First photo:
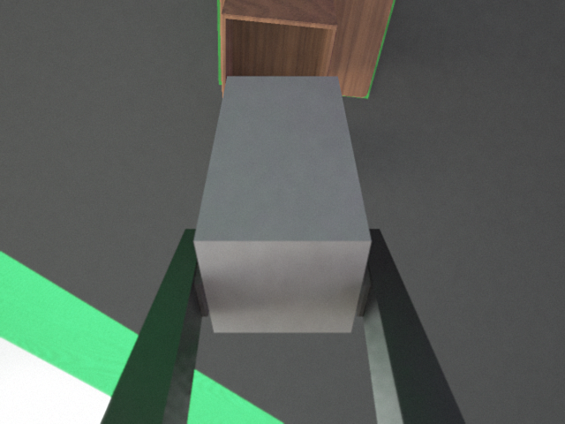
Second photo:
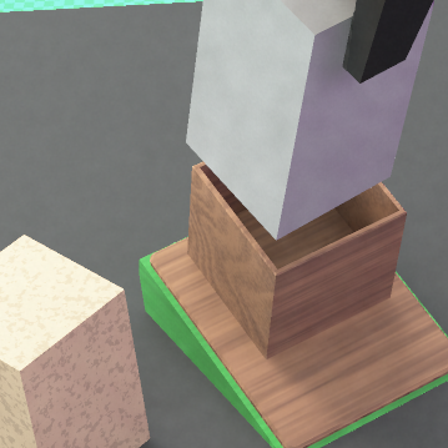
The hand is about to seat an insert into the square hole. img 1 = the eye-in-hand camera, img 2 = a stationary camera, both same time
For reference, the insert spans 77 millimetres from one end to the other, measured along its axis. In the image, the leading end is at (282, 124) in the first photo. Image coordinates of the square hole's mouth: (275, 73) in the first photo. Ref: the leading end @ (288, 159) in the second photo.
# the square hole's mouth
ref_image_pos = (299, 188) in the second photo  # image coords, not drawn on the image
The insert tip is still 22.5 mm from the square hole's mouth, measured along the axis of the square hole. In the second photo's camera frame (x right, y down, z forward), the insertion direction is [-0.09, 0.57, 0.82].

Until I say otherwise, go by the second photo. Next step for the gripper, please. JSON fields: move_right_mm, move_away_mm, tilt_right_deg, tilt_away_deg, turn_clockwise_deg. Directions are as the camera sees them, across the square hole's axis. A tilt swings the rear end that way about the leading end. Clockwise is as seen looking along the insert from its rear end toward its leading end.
{"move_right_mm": 3.9, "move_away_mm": 8.3, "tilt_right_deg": -3, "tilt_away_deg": -1, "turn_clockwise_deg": 5}
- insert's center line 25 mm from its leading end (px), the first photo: (282, 164)
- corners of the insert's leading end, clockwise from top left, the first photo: (227, 76), (337, 76), (329, 164), (235, 164)
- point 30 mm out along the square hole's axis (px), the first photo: (273, 116)
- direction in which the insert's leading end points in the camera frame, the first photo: [0.00, -0.70, 0.72]
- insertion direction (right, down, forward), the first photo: [0.02, -0.73, 0.68]
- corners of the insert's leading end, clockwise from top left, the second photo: (185, 142), (299, 83), (390, 176), (276, 240)
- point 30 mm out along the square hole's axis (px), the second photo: (308, 119)
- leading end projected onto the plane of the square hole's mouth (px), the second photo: (282, 210)
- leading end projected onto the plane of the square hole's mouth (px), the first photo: (283, 92)
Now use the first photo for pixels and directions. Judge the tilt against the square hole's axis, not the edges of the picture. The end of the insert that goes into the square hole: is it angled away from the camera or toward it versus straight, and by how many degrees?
Away from the camera, 3°
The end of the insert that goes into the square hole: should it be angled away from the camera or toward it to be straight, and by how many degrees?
Toward the camera, 3°
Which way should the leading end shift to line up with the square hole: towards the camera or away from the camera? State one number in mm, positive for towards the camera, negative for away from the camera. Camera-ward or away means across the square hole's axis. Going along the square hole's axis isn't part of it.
8
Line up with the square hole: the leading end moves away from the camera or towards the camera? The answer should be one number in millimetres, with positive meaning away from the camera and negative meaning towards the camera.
-8
